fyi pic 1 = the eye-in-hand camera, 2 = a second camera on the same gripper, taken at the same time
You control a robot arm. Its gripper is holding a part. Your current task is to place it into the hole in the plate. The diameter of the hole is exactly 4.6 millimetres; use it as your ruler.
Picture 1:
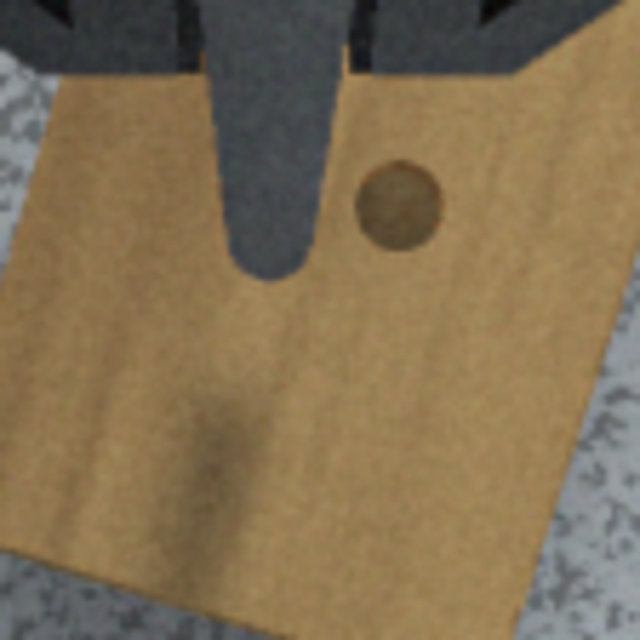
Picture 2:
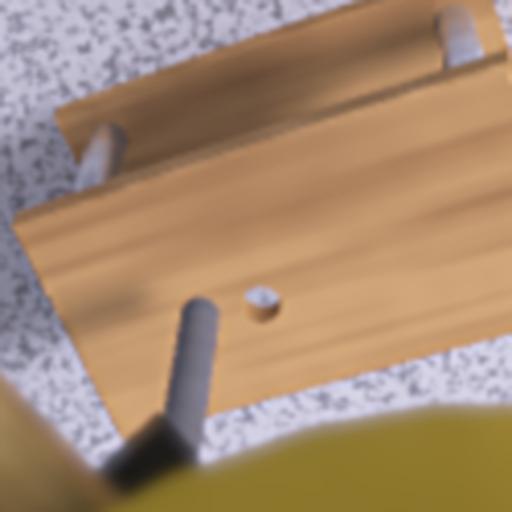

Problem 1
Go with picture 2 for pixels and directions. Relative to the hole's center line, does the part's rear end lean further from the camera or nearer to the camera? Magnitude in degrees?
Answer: 0°
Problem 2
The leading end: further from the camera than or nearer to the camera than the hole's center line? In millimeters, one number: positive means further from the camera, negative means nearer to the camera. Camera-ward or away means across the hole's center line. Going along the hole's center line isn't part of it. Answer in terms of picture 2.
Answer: -3
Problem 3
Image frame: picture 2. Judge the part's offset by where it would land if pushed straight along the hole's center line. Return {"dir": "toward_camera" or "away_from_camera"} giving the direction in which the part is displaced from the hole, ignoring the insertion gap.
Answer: {"dir": "toward_camera"}
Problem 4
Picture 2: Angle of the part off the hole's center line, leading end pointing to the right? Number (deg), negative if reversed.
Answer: 0
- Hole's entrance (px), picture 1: (399,206)
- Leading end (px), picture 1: (269,237)
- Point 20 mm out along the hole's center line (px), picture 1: (421,151)
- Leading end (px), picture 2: (200,312)
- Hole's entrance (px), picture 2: (260,305)
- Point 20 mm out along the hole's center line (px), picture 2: (250,404)
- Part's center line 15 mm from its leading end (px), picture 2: (188,389)
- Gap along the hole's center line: 8 mm
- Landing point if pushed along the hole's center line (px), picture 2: (206,274)
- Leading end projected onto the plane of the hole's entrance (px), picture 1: (269,255)
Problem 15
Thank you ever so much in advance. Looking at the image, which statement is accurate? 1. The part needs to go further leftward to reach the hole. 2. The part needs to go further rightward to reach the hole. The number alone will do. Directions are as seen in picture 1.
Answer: 2
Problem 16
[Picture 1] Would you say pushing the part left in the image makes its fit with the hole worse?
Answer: Yes
